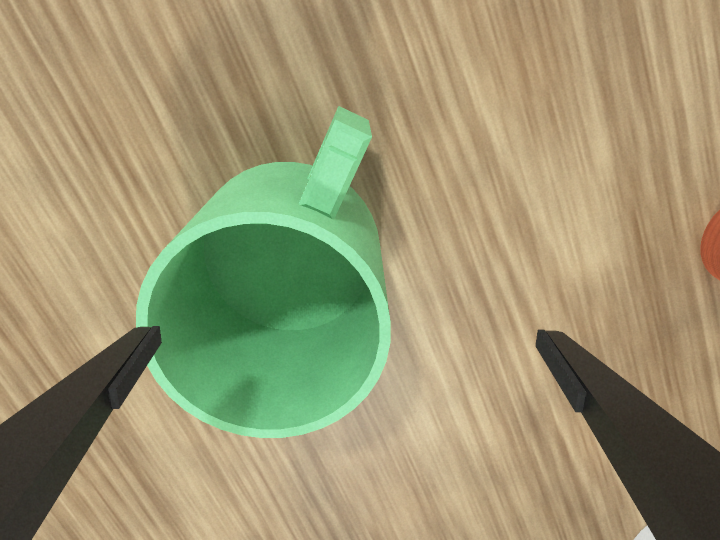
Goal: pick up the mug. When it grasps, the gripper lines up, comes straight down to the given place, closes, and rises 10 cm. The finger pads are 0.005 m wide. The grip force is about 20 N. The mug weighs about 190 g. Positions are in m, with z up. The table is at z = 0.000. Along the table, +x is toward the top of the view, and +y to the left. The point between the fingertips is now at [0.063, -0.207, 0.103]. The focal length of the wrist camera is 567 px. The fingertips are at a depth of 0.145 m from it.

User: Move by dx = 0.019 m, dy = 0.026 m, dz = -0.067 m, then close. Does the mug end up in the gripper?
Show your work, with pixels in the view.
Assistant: Open fingertips: [139, 195] and [412, 199]
Their height above the table: 0.036 m
Way in: clear.
The fingers overlap it by 0.039 m from their tips.
Width at the pads: 0.045 m
Once gripped, the pads press on it head-on.
Weight: about 190 g
Center of mass: [286, 267], 0.029 m horizontally from the middle of where it's gripped
The pads can hold that.
Answer: Yes.
